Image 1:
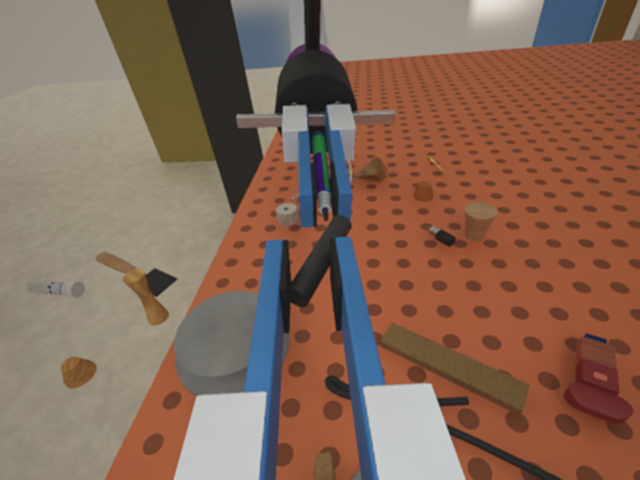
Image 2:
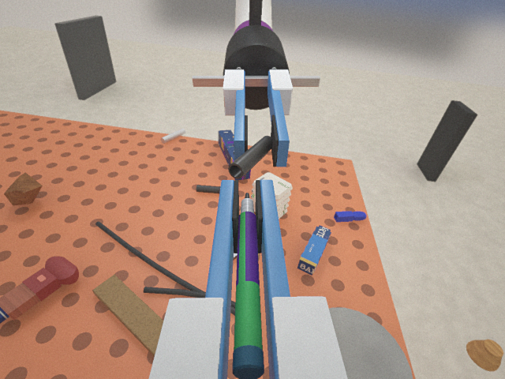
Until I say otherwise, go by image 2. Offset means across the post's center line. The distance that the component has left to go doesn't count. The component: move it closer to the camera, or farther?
Farther
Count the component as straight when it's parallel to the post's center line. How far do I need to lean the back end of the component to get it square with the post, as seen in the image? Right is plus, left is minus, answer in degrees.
-27°
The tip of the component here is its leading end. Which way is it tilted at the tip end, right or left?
left
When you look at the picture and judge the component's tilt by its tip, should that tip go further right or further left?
The tip should go further right.
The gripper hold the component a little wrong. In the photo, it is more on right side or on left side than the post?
Left side
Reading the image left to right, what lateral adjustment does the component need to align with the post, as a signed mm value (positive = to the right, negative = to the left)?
+7.4 mm
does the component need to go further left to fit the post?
no
